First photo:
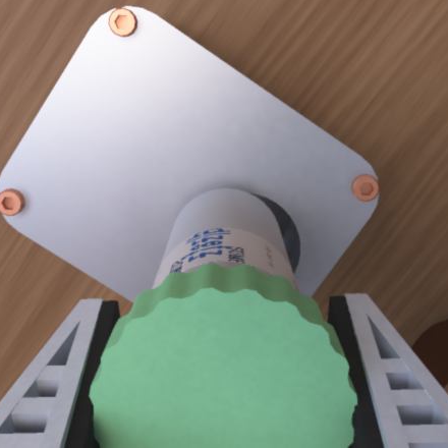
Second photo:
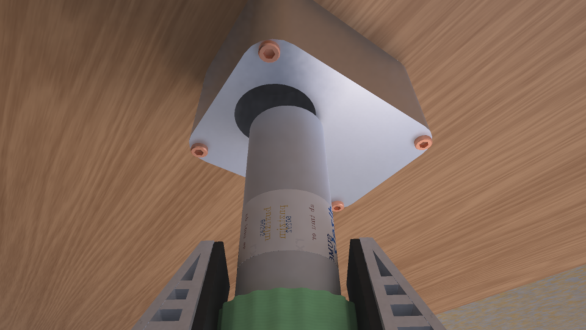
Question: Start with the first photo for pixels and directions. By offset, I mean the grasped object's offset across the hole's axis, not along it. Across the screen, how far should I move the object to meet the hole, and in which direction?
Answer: 3.8 mm to the right
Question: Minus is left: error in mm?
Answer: -3.8 mm
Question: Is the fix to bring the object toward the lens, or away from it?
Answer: Away from the lens, 3.6 mm.
